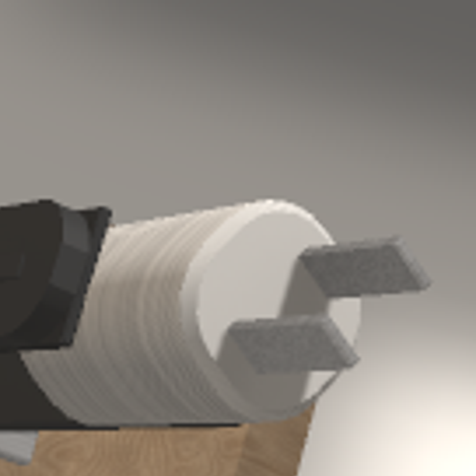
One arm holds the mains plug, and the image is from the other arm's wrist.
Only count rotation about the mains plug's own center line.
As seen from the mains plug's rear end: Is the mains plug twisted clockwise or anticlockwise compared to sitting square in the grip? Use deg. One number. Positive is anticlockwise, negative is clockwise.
30
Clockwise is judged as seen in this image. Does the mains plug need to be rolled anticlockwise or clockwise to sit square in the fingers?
Anticlockwise
